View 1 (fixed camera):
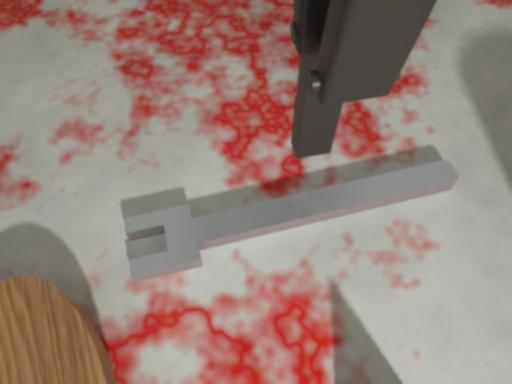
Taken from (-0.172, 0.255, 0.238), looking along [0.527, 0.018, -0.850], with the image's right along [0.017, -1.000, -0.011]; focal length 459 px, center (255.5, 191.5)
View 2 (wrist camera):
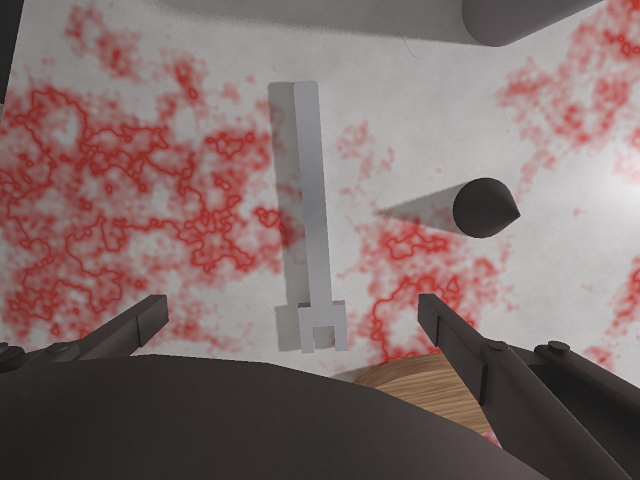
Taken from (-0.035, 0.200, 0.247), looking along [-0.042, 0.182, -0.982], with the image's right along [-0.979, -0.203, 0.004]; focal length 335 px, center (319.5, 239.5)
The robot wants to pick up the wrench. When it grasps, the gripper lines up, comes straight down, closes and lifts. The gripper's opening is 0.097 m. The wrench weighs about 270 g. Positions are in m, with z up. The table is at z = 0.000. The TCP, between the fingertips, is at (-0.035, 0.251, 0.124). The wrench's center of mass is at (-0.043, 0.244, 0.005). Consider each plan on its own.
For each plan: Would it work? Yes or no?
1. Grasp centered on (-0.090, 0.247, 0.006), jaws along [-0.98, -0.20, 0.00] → No
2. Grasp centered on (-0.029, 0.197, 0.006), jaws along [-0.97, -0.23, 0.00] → Yes
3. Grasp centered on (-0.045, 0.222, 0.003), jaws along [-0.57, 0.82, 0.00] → No
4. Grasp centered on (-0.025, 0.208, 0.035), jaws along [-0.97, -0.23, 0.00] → No
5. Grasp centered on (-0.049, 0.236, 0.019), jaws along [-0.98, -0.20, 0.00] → No
